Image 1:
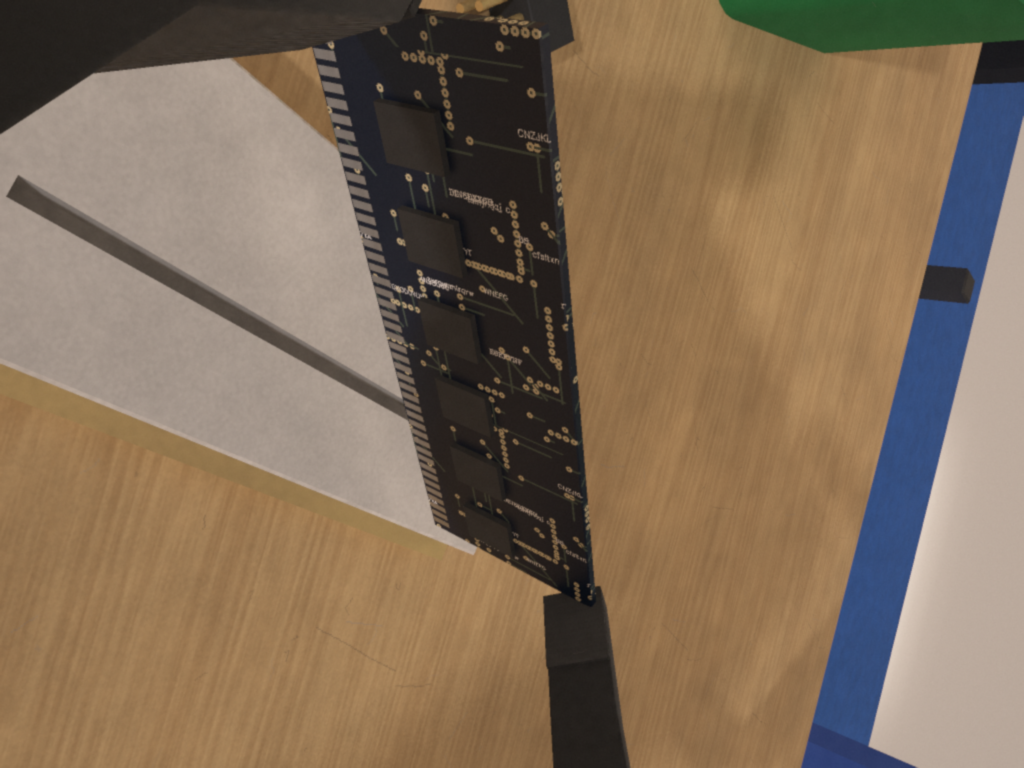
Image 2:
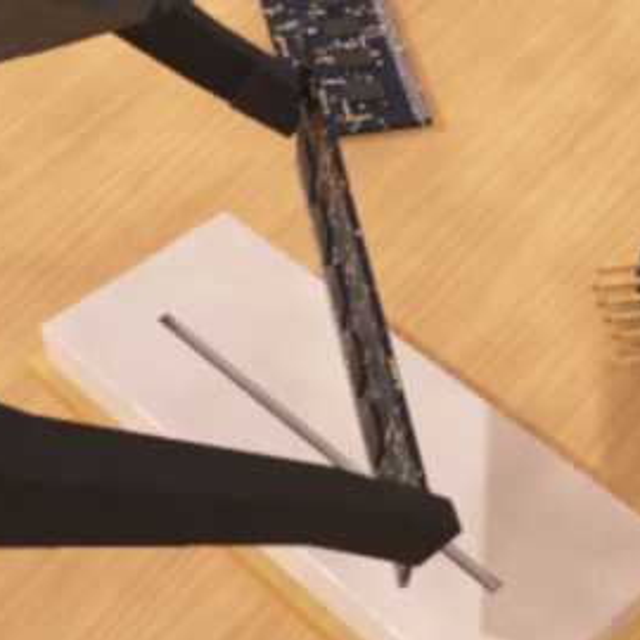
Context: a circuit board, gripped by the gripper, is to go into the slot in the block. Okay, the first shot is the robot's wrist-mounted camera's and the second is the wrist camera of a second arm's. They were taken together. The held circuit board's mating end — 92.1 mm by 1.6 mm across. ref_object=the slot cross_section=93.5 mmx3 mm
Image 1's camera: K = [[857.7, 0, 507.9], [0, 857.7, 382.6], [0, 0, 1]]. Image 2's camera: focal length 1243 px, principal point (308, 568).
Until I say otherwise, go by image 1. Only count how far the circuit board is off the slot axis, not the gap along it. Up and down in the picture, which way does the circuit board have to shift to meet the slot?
Down
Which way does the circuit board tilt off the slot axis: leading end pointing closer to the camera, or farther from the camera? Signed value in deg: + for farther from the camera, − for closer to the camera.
-7
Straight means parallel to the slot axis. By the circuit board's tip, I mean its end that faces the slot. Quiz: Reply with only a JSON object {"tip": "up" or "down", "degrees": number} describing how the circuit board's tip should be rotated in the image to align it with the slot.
{"tip": "down", "degrees": 8}
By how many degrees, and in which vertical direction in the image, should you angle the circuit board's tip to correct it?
8° down
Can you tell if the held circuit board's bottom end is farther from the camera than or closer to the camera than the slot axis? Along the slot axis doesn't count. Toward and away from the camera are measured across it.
farther
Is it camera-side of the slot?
No.
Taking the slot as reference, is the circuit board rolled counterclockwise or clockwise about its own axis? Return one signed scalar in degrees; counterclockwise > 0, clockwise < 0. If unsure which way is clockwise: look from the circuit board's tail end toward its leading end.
-32
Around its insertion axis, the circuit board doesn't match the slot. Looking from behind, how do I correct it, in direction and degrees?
Counter-clockwise by 32°
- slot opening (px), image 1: (294, 346)
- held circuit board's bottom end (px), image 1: (385, 318)
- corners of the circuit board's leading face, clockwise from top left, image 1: (303, 19), (313, 15), (437, 510), (432, 515)
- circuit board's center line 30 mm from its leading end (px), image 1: (549, 381)
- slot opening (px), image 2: (317, 442)
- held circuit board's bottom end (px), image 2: (347, 361)
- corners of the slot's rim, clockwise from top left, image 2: (159, 322), (170, 314), (499, 581), (488, 591)
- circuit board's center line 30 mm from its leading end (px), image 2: (358, 260)
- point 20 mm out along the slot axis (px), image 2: (317, 371)
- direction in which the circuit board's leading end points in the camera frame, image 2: [-0.03, 0.39, 0.92]
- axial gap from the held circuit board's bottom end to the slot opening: 17.3 mm
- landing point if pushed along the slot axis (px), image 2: (345, 421)
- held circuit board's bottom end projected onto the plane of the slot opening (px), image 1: (314, 305)
